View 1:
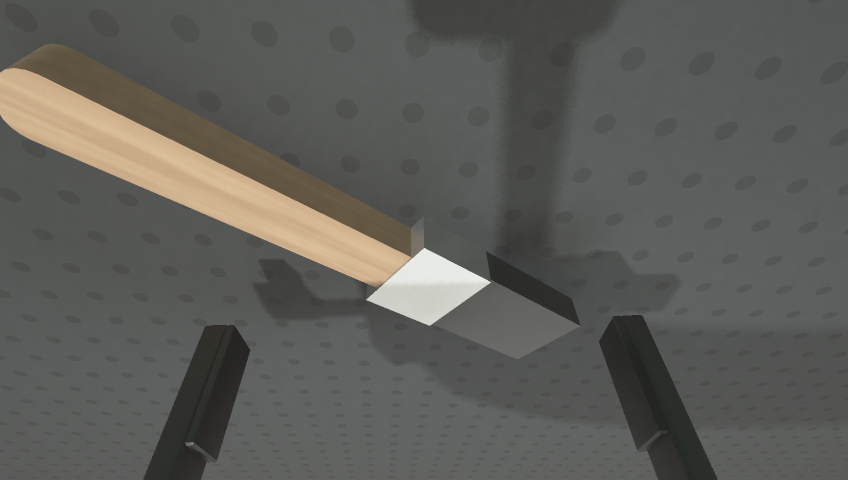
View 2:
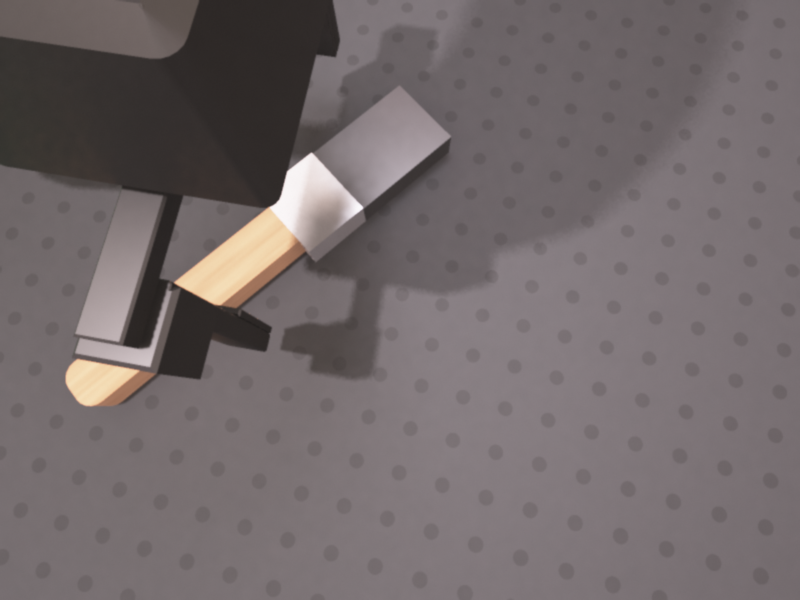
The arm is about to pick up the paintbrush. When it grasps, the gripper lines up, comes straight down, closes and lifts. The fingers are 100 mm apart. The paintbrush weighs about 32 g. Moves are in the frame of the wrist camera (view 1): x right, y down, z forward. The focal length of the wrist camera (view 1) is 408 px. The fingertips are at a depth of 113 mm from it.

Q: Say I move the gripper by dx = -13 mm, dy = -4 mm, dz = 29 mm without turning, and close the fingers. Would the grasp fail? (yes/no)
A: yes

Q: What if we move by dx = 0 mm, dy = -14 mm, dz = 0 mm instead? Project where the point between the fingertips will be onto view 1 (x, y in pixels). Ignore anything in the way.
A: [424, 281]

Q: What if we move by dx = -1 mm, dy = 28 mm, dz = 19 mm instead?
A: [421, 406]

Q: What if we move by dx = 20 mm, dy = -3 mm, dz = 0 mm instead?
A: [496, 321]

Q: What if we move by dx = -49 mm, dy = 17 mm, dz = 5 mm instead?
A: [256, 385]

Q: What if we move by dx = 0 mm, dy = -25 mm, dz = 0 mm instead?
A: [424, 242]

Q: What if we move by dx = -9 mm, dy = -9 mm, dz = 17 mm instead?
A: [396, 292]

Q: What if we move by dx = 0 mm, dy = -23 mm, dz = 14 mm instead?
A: [424, 249]
